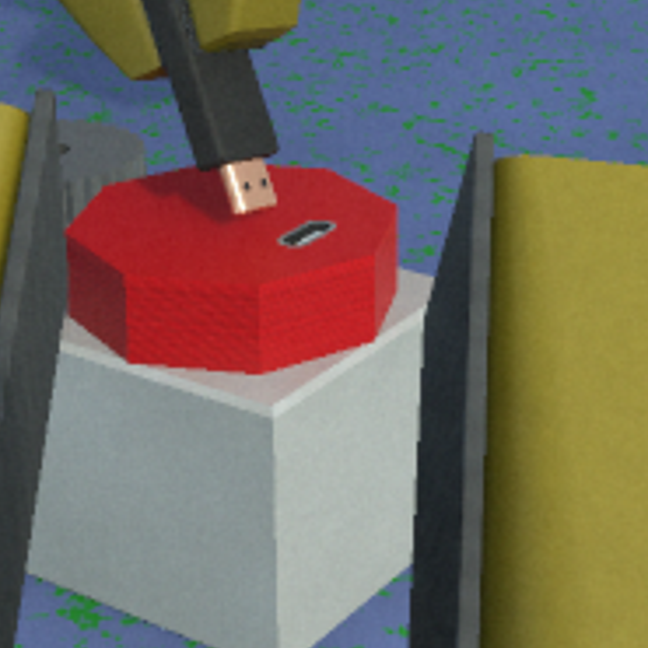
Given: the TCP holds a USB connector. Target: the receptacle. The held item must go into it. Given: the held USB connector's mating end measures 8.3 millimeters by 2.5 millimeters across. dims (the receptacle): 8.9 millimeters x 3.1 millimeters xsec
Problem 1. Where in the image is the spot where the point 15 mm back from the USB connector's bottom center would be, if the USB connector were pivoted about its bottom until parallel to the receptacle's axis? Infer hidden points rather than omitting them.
[253, 106]
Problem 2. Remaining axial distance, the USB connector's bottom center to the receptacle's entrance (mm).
2.7 mm
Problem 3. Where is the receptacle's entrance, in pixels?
[306, 233]
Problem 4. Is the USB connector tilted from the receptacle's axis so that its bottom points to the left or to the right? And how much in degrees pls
16.7° right
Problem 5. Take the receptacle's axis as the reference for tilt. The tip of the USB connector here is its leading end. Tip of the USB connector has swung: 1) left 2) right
2
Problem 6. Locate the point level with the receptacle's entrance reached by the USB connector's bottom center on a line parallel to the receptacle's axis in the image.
[256, 229]
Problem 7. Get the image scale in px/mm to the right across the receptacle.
7.4
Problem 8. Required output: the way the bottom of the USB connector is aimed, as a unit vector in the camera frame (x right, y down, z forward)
[0.31, 0.94, -0.12]
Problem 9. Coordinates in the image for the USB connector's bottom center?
[256, 211]
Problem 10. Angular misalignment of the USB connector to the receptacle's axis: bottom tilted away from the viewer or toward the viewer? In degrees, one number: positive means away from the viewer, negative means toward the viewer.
-26.3
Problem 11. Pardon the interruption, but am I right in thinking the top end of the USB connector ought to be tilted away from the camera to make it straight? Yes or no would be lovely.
No
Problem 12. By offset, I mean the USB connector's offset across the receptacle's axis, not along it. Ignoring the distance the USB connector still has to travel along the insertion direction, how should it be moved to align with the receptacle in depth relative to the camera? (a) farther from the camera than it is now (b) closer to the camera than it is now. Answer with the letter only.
b
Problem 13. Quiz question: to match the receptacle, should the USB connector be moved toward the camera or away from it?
Toward it
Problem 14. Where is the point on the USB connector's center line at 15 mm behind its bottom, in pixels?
[222, 106]
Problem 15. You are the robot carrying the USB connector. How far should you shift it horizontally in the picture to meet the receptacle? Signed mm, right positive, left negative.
+6.8 mm
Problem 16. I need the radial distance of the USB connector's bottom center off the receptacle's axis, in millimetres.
7.1
